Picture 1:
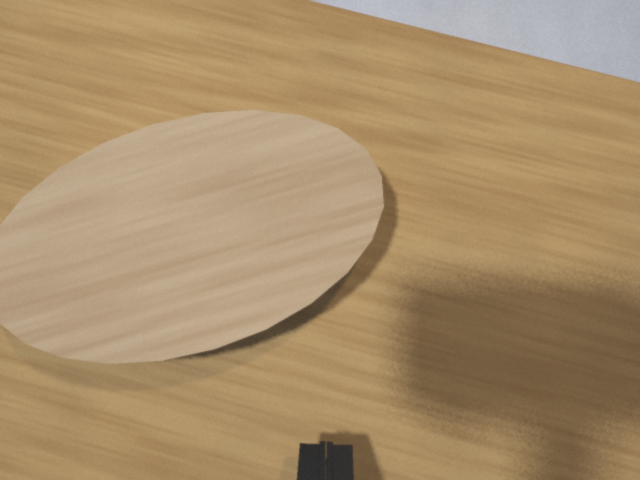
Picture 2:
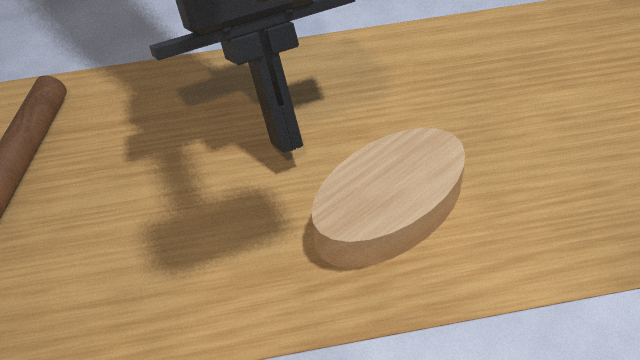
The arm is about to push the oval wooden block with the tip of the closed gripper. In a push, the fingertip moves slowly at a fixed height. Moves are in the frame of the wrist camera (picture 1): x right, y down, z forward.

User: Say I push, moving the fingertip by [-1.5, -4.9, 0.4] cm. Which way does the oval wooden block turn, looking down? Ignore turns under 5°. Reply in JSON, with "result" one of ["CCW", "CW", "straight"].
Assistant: {"result": "CCW"}
